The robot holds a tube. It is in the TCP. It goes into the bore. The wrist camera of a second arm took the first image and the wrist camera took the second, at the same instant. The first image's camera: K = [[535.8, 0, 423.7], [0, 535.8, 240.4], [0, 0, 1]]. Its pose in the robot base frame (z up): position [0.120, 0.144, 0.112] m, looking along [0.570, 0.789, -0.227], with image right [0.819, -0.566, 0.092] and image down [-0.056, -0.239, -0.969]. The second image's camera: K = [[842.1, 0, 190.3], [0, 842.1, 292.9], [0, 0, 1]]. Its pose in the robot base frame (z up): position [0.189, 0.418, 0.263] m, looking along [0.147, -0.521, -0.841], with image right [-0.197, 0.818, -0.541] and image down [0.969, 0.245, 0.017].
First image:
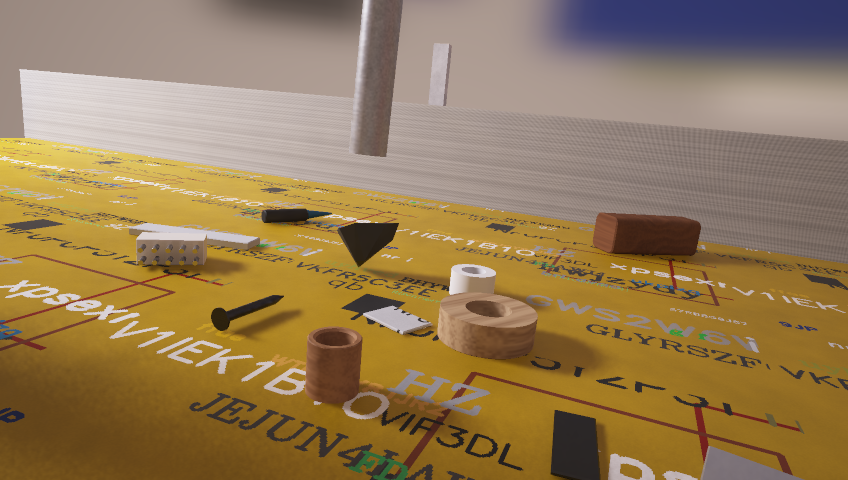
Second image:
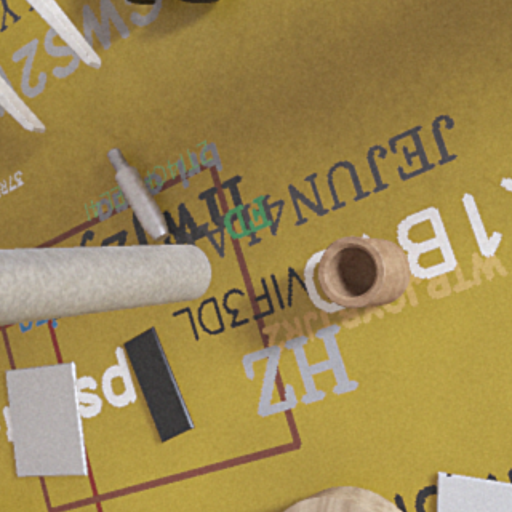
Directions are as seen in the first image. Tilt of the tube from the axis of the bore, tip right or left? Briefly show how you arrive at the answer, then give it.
Tip at x=367, y=154
50 mm back along its center line: x=382, y=5
If it were straight, that would be at x=377, y=3
The difference has a component of 5.1 px right
At about 3.01 px/mm, that's 5.1 / 3.01 = 1.7 mm
Its tail end leans asin(1.7 / 50) = 2° that way, so its tip points left
So: left
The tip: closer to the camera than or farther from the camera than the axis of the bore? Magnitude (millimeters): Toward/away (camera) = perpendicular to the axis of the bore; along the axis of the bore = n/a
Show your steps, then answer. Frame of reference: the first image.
The first image: tip at x=367, y=154, bore at x=335, y=336
The second image: tip at x=186, y=272, bore at x=350, y=272
Let g be the gap along the axis, d the offset away from the first image's camera, and s the offset to the right in the first image
s ≈ 7.7 mm
In the first image it looks 63.7 mm out along the axis: 0.91 g + 0.4 d - 0.01 s = 63.7
In the second image it looks 37.9 mm out along the axis: 0.37 g - 0.7 d + 0.61 s = 37.9
Solving: g = 73.8 mm, d = -8.4 mm
So: closer, 8.4 mm
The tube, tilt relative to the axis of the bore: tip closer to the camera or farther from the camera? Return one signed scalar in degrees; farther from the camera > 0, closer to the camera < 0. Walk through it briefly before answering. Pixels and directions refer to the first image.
Tip at x=367, y=154
50 mm back along its center line: x=382, y=5
If it were straight, that would be at x=377, y=3
The difference has a component of 0.9 px farther from the camera
At about 0.58 px/mm, that's 0.9 / 0.58 = 1.6 mm
Its tail end leans asin(1.6 / 50) = 2° that way, so its tip points closer to the camera
So: -2
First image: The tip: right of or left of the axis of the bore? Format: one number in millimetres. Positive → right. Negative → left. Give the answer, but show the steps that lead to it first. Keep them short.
Tip at x=367, y=154, bore at x=335, y=336
Gap along the axis ≈ 73.4 mm
Pushed straight in, it lands at x=354, y=346
Its miss has a component of 20.0 px right
Scale that way ≈ 2.58 px/mm
Offset = 20.0 / 2.58 = 7.8 mm
So: 7.8
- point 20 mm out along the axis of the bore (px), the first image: x=338, y=289
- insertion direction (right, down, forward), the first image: [-0.09, 0.97, 0.23]
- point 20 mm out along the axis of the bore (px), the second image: x=323, y=271
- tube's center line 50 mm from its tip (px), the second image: x=40, y=284
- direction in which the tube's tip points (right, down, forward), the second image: [0.54, -0.06, 0.84]
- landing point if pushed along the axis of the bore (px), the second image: x=316, y=273
